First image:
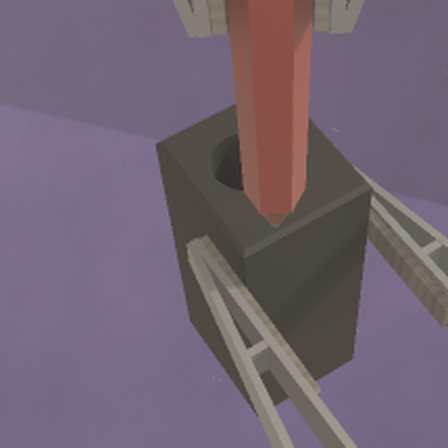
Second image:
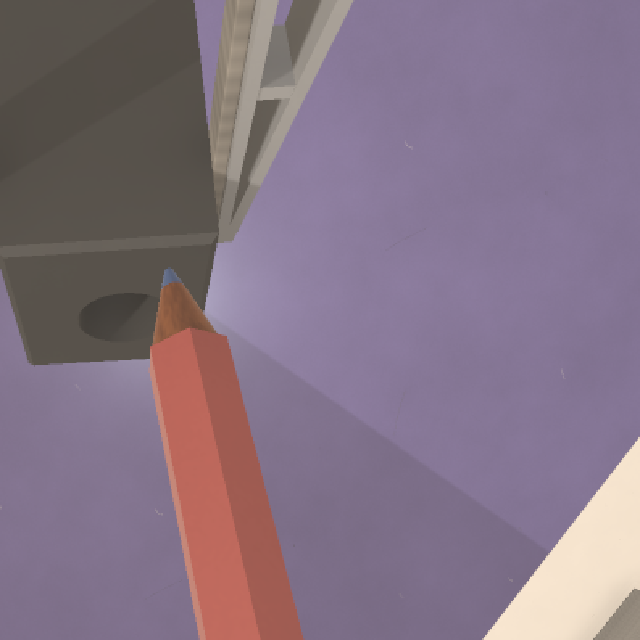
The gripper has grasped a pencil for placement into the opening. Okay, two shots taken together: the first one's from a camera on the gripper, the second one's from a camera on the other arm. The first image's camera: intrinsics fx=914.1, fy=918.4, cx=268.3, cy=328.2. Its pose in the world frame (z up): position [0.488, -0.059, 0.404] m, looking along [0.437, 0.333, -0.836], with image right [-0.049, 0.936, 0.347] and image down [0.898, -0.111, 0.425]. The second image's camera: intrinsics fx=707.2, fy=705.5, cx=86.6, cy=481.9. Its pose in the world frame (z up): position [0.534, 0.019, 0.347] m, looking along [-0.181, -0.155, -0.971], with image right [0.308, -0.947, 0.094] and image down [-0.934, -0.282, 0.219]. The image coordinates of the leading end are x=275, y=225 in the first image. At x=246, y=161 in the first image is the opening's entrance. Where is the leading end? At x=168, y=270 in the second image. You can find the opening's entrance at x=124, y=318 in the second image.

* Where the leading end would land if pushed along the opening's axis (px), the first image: x=276, y=239
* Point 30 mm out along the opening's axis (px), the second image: x=134, y=494
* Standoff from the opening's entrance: 4.7 mm
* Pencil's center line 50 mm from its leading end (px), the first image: x=271, y=63
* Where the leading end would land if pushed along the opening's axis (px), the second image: x=166, y=240
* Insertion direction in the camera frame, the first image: [0.03, 0.50, 0.87]
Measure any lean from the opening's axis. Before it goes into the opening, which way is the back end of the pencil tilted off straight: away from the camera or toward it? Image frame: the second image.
The back end is tilted 8° toward the camera.
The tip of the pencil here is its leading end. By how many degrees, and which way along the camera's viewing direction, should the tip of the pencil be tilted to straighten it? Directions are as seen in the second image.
8° toward the camera
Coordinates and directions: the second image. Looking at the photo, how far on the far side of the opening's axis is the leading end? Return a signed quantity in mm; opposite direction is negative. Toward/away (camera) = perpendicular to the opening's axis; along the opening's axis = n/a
-19.5
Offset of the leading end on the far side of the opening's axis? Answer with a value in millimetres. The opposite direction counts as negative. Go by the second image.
-19.5
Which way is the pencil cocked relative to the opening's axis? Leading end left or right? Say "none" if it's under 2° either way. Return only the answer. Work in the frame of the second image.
Left
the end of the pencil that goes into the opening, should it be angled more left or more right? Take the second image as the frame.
right
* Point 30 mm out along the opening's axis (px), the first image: x=239, y=49
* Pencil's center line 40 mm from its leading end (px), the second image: x=229, y=548
